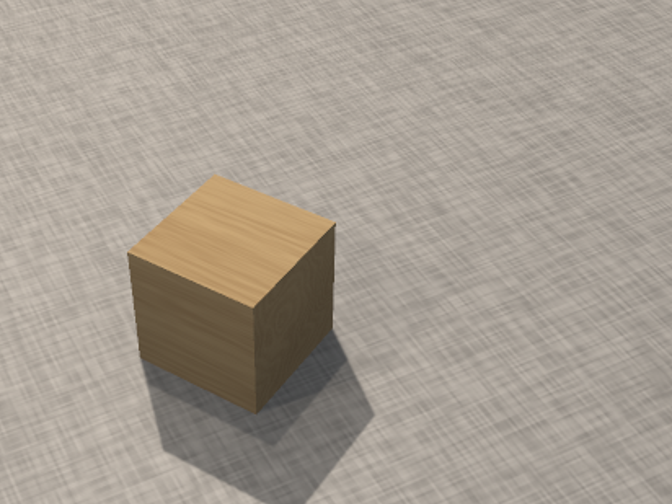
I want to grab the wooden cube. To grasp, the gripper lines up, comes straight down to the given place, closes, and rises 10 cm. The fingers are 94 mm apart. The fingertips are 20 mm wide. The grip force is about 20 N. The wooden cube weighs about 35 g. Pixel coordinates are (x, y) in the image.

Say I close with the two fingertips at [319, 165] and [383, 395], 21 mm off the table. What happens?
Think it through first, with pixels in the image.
Way in: clear.
The fingers overlap it by 17 mm from their tips.
They meet a corner or a slope.
That's too steep for friction to hold.
Answer: It slips out as the fingers close.
